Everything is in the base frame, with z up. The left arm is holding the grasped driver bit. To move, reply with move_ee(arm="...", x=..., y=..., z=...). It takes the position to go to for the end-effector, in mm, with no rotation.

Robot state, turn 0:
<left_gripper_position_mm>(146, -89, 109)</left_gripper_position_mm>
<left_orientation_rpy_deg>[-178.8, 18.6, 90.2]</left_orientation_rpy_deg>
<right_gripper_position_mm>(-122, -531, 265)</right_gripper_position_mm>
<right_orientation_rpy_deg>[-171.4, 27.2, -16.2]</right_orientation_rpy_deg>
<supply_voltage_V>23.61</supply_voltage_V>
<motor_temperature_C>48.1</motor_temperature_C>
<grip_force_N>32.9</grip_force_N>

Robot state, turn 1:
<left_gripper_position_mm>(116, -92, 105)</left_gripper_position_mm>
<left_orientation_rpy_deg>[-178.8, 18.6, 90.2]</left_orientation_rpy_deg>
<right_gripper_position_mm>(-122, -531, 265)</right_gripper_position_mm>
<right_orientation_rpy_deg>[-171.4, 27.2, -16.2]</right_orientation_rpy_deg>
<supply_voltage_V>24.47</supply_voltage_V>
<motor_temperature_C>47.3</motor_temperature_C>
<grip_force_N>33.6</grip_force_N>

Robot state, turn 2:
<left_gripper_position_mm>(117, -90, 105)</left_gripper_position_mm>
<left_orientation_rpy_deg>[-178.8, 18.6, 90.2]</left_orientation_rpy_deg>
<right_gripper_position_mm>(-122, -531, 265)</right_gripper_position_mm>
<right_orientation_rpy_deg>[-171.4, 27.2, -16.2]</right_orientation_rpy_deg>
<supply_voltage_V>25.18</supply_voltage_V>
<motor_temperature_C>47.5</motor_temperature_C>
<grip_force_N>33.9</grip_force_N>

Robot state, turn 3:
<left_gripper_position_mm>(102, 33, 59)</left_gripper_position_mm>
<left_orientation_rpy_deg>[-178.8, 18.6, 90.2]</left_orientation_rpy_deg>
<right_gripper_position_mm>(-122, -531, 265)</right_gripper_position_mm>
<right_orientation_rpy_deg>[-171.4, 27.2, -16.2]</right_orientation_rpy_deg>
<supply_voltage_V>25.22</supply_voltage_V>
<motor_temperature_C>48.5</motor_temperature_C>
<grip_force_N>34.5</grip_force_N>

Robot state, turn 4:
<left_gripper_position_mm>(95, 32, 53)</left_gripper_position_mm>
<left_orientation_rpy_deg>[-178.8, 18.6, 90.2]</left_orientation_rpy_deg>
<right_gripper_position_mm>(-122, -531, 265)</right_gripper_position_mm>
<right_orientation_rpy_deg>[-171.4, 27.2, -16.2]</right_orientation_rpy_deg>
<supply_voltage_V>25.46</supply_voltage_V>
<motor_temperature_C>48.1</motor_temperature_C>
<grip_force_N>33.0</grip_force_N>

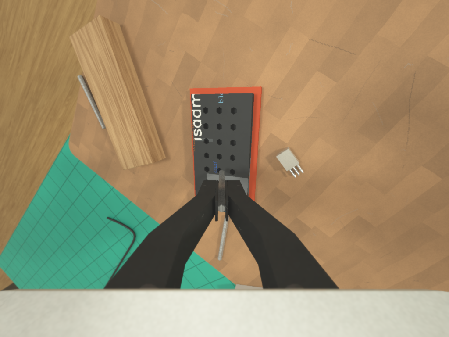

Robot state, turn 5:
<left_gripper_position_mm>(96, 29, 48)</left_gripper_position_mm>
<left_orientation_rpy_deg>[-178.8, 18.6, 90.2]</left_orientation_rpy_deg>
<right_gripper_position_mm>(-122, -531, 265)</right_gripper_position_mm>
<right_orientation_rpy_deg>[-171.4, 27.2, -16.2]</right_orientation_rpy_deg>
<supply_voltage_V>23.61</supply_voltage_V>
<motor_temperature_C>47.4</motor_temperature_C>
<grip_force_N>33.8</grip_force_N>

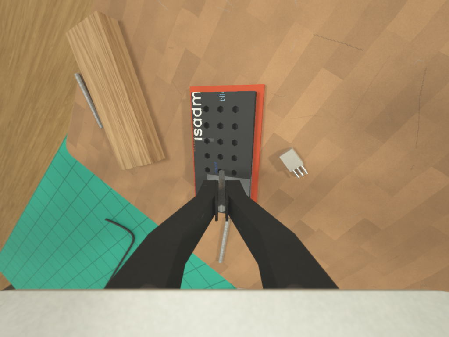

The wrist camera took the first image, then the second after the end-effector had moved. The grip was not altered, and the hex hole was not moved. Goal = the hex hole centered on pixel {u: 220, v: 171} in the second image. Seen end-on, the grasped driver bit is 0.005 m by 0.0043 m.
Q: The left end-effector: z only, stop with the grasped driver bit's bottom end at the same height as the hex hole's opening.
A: move_ee(arm="left", x=96, y=29, z=45)
